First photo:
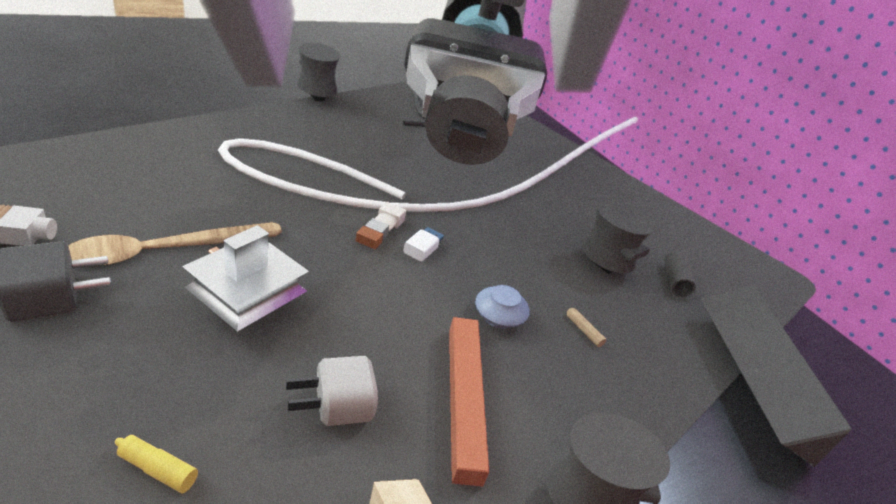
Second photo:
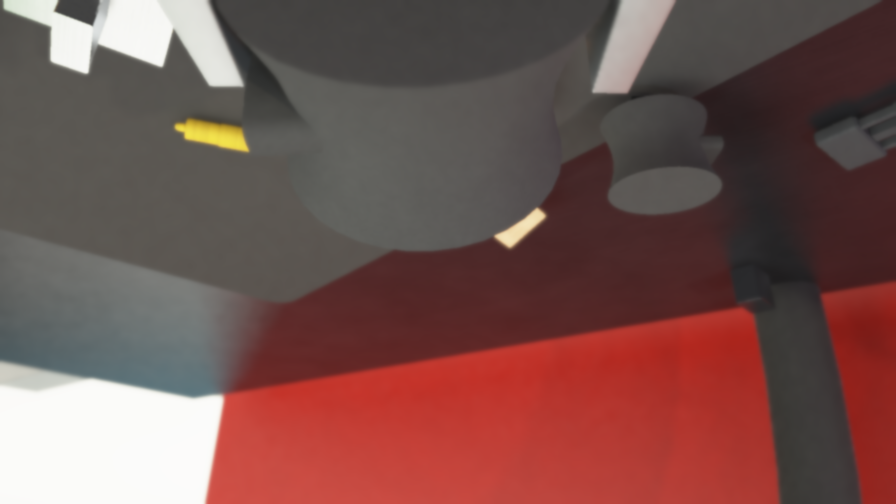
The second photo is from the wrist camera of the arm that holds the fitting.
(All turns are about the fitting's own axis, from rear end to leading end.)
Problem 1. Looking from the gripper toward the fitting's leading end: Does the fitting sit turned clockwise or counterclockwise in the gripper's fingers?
Counterclockwise
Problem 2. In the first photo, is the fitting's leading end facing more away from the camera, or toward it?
Toward
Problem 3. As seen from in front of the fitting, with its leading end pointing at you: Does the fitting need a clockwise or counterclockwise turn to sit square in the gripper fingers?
Counterclockwise
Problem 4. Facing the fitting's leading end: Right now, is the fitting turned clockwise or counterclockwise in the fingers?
Clockwise
